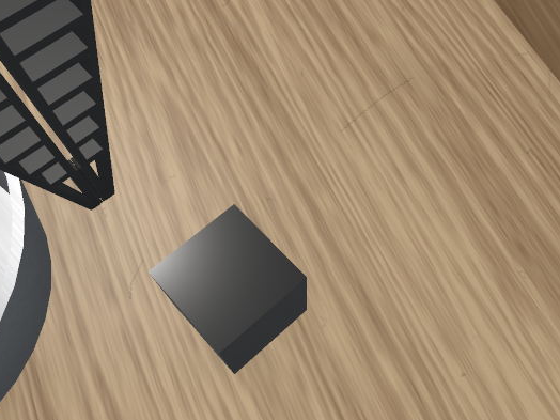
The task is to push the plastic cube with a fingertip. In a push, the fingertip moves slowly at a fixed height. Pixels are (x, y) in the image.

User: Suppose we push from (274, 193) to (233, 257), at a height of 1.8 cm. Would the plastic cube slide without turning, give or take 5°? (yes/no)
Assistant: no
